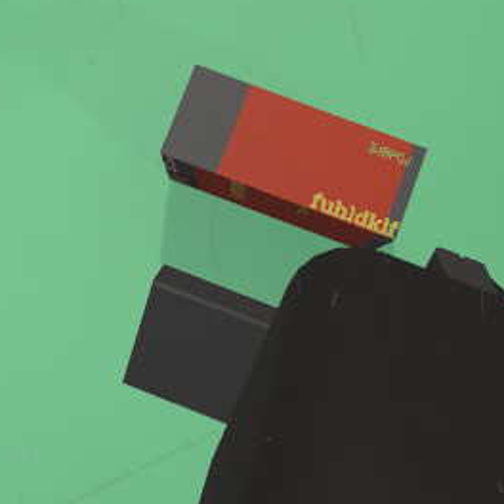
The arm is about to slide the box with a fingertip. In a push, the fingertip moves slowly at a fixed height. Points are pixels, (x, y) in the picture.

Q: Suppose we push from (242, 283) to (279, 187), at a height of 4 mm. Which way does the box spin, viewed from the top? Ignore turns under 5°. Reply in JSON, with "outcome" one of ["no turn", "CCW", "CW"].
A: {"outcome": "no turn"}

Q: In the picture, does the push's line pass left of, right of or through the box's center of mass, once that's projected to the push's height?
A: Through it
